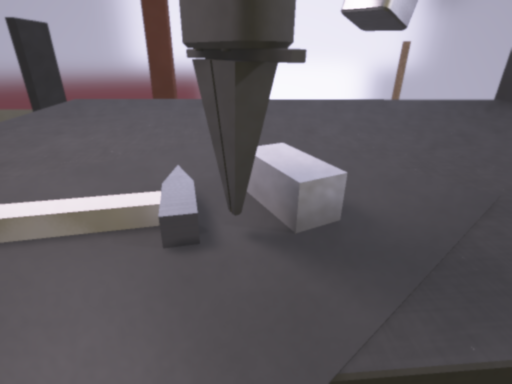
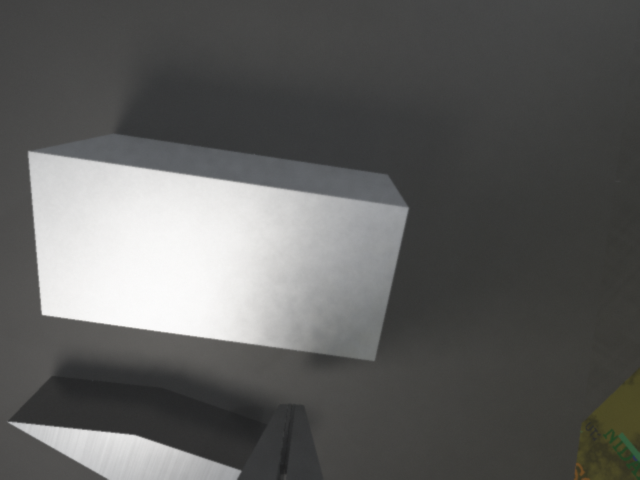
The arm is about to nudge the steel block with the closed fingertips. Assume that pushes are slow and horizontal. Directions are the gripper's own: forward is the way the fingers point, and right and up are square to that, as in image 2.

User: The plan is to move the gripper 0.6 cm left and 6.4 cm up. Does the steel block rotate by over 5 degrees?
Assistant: Yes.

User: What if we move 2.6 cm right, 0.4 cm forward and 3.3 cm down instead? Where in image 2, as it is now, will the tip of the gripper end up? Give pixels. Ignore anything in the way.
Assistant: [355, 469]

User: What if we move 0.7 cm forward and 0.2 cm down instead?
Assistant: [293, 399]

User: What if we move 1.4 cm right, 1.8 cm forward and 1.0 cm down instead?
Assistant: [327, 400]
